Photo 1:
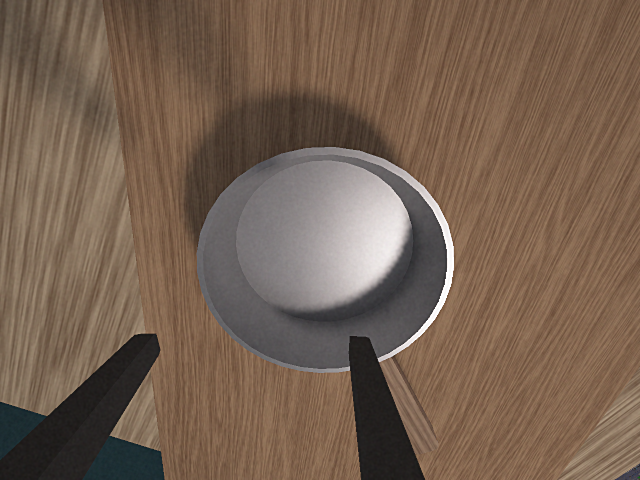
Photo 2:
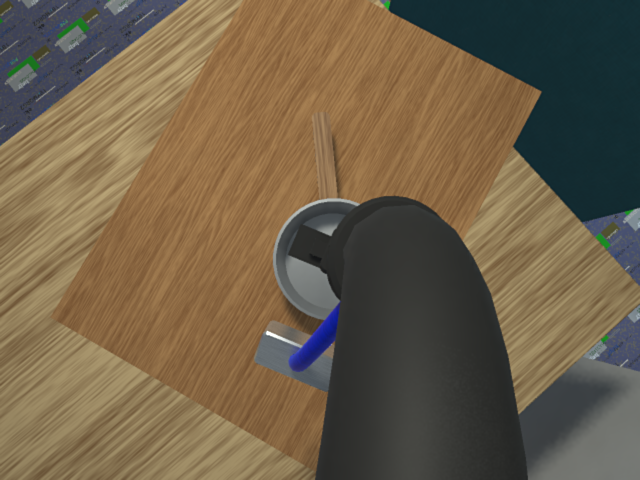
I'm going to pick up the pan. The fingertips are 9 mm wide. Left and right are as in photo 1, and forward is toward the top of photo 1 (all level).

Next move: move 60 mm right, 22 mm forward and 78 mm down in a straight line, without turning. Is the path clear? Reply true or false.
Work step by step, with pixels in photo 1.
Path of the gripper's tip: (253, 343) to (385, 215)
Height above the table: 104 mm to 26 mm
After 82 mm, a finger hits the pan at (444, 226).
Answer: false
